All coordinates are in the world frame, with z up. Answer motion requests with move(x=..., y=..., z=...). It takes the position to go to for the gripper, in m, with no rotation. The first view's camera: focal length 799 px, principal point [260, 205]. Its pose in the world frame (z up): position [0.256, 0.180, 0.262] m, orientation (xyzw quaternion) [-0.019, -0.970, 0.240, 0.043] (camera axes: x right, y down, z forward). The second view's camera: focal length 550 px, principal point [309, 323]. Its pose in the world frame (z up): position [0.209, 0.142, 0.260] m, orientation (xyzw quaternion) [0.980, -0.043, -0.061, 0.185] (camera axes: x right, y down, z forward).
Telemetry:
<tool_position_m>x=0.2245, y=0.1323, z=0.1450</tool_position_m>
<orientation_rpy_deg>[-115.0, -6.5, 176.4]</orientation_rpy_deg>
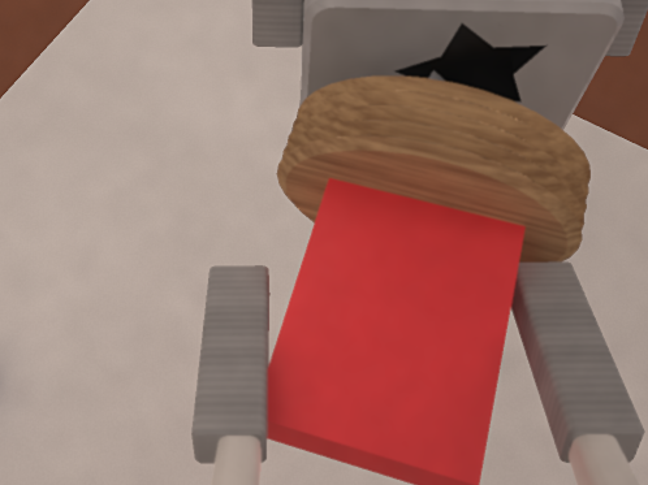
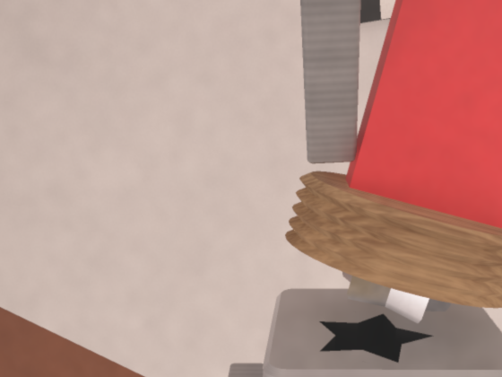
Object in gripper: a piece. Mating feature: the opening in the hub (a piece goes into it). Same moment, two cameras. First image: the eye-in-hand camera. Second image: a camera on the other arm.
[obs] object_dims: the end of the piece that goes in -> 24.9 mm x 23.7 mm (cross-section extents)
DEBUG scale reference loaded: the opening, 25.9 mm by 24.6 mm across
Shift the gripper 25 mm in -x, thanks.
move(x=0.1995, y=0.1323, z=0.1450)
